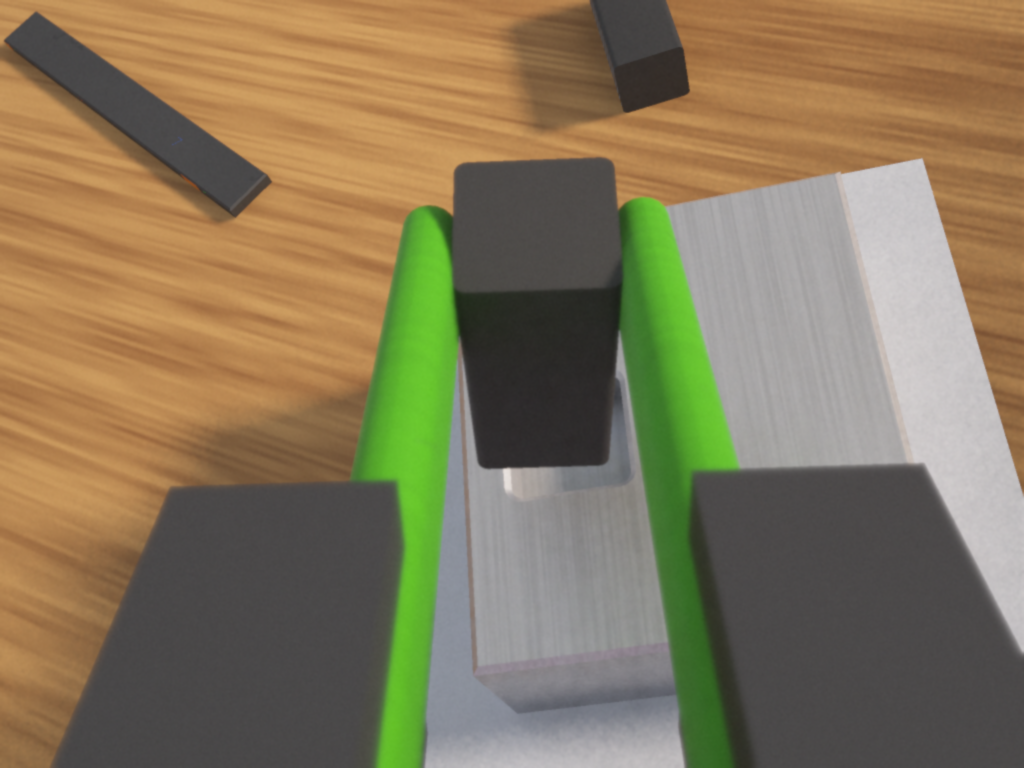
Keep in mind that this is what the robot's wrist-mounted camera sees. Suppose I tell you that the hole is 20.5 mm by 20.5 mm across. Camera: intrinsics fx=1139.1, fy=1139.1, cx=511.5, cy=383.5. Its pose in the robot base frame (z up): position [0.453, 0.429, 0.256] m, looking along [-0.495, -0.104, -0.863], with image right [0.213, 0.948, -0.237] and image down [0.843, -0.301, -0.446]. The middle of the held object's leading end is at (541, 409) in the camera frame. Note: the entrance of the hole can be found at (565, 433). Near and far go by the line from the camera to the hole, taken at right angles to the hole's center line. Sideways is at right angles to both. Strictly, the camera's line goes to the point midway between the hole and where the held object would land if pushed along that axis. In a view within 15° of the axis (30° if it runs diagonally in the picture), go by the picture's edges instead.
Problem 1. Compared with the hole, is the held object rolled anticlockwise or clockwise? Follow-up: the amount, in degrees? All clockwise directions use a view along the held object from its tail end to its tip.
2° clockwise
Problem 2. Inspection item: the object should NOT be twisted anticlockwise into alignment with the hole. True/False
False
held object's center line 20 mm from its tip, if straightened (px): (510, 347)
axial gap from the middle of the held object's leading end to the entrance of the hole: 21.7 mm
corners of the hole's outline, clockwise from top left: (503, 390), (618, 370), (631, 479), (511, 498)
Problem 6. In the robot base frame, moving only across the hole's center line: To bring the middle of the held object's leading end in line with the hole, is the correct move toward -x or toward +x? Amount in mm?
5.8 mm -x
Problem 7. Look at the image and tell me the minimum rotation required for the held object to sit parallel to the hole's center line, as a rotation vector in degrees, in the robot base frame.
[12, 1, 0]
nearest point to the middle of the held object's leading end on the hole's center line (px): (537, 376)
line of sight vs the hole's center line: 27°
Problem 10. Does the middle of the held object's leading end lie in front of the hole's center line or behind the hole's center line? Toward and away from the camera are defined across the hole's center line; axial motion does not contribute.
in front
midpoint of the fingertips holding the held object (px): (536, 254)
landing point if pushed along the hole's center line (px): (569, 464)
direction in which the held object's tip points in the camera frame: [0.04, 0.51, 0.86]
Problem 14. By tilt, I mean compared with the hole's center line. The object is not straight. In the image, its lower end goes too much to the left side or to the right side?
left
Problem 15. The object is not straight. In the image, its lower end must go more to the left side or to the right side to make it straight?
right
